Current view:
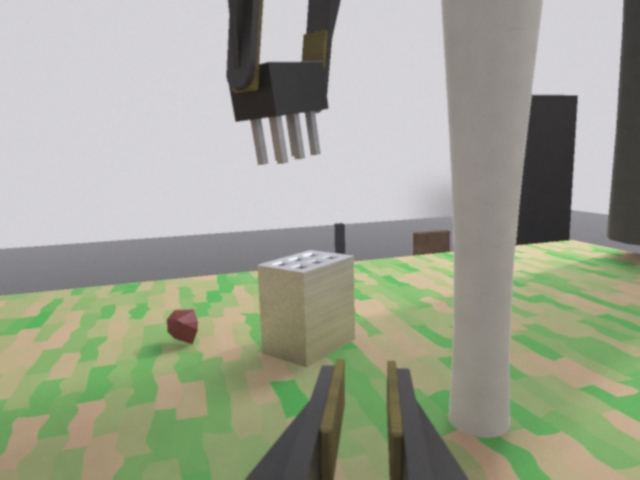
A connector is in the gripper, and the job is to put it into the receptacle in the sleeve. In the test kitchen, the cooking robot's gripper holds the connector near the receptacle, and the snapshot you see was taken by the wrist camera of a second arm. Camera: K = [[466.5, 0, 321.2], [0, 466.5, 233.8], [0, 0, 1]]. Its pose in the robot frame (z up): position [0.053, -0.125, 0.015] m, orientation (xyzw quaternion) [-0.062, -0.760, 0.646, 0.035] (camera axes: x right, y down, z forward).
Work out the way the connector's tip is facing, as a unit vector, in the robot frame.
[-0.12, -0.08, -0.99]

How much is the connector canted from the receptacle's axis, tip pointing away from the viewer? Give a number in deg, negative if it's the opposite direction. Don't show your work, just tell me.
+5

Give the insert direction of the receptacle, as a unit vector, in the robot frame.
[0.00, 0.00, -1.00]

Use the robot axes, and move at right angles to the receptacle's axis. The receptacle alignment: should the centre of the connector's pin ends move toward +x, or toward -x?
-x

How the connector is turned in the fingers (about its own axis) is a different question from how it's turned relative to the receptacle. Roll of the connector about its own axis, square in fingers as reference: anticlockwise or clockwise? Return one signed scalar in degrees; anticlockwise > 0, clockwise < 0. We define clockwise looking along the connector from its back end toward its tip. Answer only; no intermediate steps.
0

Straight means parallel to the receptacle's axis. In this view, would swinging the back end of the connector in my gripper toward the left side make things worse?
Yes

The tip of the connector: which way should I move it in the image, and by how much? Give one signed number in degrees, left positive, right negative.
6°

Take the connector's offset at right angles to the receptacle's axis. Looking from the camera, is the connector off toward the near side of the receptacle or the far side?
Near side

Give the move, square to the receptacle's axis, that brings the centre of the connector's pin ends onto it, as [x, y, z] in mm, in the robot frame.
[-7.1, -7.4, 0.0]

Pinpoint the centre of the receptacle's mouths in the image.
[307, 260]

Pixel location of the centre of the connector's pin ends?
[290, 159]

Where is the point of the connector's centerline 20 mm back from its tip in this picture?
[283, 115]

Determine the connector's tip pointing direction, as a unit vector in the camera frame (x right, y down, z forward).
[0.13, 0.96, 0.26]

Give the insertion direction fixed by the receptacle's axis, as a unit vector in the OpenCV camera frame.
[0.03, 0.99, 0.16]

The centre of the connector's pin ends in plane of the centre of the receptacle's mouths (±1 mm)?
No

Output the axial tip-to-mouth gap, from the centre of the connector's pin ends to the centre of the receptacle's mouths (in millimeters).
50.1

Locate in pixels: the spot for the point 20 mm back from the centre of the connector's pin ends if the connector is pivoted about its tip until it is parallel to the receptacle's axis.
[288, 115]

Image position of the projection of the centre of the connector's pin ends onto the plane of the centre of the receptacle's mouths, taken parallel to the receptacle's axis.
[294, 264]

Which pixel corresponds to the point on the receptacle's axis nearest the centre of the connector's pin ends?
[303, 159]
